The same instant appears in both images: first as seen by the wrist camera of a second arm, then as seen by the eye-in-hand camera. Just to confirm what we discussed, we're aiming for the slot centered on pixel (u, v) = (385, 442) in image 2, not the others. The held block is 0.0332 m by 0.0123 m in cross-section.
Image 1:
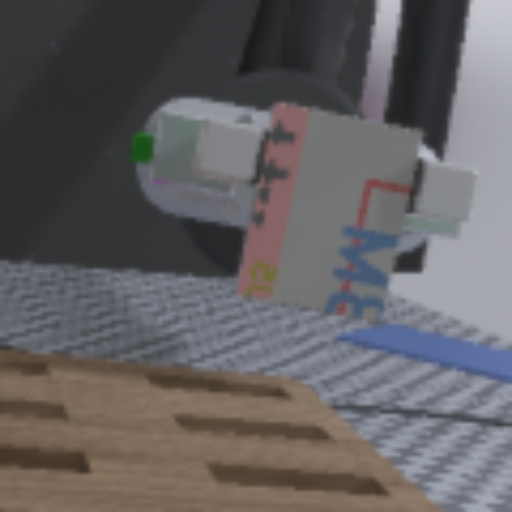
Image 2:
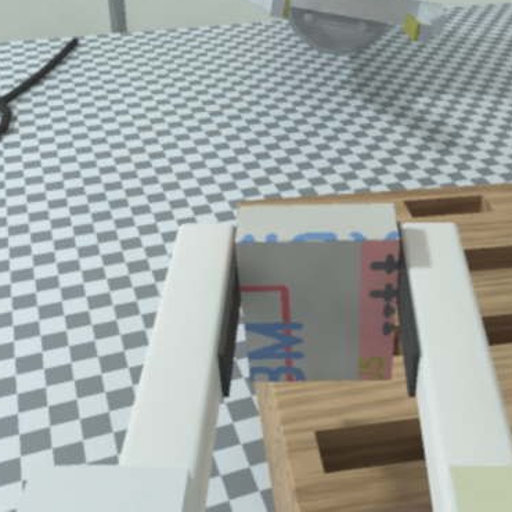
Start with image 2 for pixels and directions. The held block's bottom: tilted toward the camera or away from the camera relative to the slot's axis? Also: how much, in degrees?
6 degrees away
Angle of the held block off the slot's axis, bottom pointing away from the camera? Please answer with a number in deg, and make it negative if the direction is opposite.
+6
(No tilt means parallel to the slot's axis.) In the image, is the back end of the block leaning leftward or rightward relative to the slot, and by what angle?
Leftward, 3°
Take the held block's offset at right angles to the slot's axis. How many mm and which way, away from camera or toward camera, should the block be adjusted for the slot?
2.8 mm toward the camera.
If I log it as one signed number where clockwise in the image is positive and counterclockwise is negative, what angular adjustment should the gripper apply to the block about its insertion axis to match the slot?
-11°
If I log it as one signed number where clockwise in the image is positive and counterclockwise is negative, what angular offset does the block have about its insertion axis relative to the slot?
11°
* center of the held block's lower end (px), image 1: (306, 307)
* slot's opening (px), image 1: (218, 386)
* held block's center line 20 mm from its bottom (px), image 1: (324, 220)
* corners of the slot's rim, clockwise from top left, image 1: (143, 372), (280, 385), (294, 399), (152, 386)
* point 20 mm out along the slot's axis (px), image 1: (230, 302)
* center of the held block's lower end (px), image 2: (320, 361)
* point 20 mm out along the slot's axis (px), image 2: (392, 384)
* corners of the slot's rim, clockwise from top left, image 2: (313, 431), (440, 414), (458, 455), (324, 473)
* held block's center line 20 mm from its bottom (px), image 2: (319, 301)
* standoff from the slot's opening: 22.1 mm
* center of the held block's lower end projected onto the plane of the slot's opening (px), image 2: (317, 426)
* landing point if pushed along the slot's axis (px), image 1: (290, 400)
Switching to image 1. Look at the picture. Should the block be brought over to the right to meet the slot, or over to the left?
left
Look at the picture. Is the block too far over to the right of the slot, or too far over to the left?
right
